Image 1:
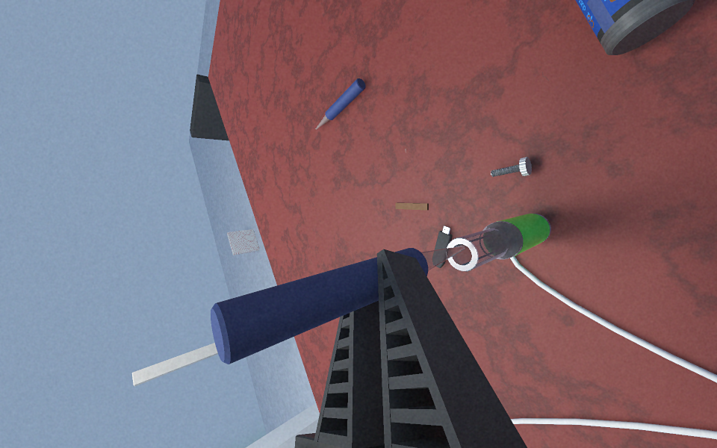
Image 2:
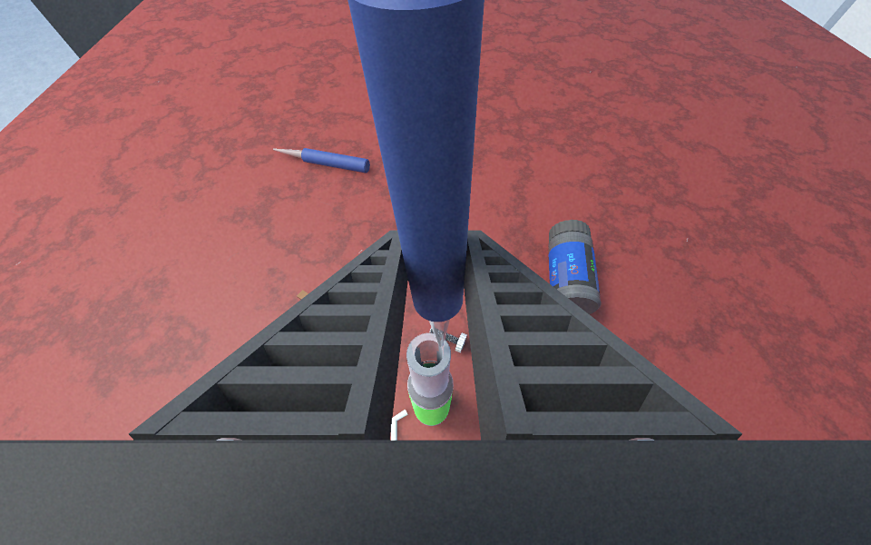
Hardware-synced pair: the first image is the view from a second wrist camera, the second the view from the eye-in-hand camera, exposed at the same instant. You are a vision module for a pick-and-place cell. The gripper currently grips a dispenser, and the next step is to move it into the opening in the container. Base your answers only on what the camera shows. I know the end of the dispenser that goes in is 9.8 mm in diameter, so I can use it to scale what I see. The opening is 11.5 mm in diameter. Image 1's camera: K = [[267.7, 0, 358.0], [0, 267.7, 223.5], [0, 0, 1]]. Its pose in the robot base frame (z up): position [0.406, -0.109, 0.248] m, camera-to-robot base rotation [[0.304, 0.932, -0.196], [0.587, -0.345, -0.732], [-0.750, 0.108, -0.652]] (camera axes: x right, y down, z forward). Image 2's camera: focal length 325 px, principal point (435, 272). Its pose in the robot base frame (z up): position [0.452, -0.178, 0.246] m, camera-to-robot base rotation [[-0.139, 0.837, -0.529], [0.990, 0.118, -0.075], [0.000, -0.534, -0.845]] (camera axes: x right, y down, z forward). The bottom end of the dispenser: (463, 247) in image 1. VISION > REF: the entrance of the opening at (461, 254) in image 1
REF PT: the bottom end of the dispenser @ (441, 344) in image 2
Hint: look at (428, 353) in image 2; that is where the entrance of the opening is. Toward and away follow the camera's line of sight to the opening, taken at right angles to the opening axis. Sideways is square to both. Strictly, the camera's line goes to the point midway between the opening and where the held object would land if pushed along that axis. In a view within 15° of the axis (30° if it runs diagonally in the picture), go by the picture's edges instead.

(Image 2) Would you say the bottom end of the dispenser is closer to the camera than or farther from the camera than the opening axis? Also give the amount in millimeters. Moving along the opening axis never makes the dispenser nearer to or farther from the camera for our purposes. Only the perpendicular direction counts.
Farther, 2.5 mm
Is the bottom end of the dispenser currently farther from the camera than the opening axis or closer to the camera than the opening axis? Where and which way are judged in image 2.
Farther
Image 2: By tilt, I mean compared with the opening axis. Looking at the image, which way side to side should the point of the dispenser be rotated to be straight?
Left
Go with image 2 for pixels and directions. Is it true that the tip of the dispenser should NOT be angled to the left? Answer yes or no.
no
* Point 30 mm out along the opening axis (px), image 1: (428, 266)
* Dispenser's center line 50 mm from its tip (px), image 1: (396, 271)
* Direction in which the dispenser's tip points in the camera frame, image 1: [0.77, -0.13, 0.63]
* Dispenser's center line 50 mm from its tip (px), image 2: (436, 280)
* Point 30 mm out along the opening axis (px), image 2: (427, 324)
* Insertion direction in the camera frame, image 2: [0.00, 0.53, 0.85]
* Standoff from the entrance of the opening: 3.8 mm
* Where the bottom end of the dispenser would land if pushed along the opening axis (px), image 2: (441, 347)
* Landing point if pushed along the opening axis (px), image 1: (466, 246)
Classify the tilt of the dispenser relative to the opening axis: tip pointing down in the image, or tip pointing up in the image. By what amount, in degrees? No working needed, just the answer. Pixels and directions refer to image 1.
0 deg
